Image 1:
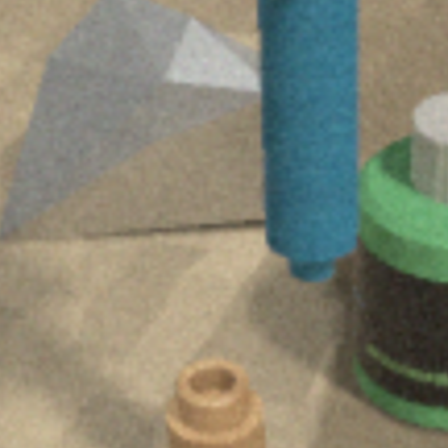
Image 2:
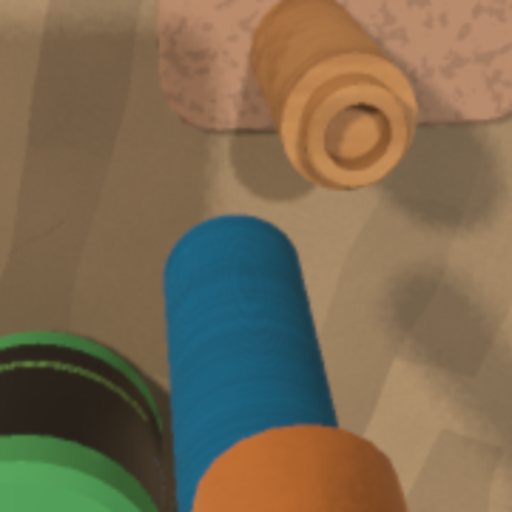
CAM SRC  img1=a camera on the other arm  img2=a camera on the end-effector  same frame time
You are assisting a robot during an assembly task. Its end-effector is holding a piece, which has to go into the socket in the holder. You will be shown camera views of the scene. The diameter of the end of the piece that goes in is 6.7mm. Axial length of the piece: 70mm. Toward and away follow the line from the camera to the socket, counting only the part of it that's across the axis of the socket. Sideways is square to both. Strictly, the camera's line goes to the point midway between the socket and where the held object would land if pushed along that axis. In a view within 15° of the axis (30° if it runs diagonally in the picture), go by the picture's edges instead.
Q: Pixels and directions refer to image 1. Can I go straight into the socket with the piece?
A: No. Swing the piece's tail end 8.8 degrees towards the camera, pivoting on its tip. Move the piece 15.6 mm left and 5.3 mm towards the camera. Then push it straight in.
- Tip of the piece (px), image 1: (311, 272)
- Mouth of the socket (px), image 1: (212, 380)
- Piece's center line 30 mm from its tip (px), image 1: (309, 70)
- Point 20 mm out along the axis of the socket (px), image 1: (203, 271)
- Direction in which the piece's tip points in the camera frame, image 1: [0.00, 0.81, 0.58]
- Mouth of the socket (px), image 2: (358, 138)
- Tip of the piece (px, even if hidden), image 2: (228, 251)
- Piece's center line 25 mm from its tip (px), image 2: (249, 398)
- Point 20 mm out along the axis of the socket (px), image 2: (393, 196)
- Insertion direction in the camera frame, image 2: [0.00, -0.54, 0.84]
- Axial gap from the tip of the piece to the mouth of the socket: 15.3 mm
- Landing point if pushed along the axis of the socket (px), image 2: (217, 203)
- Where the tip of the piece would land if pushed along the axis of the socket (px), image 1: (313, 354)

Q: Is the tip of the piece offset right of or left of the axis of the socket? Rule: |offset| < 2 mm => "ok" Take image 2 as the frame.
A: Left
